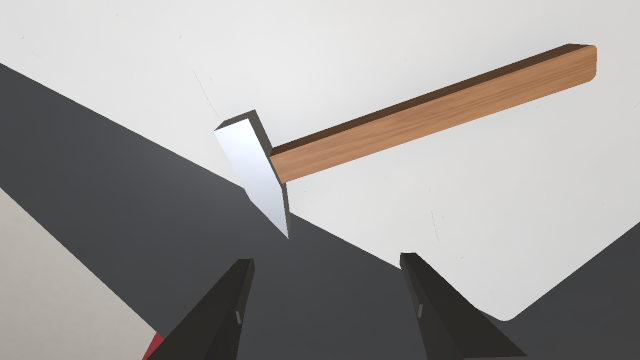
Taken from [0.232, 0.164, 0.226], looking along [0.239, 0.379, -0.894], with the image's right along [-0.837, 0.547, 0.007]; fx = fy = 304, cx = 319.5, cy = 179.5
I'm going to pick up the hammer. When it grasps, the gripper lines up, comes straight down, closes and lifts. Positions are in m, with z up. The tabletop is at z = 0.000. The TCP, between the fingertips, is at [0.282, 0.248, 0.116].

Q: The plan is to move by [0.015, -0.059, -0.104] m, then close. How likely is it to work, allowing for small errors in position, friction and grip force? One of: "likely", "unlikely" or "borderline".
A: borderline

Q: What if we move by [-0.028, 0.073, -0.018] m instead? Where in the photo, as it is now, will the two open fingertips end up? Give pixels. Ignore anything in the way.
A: [375, 301] and [491, 297]

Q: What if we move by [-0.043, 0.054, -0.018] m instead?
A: [382, 270] and [506, 266]
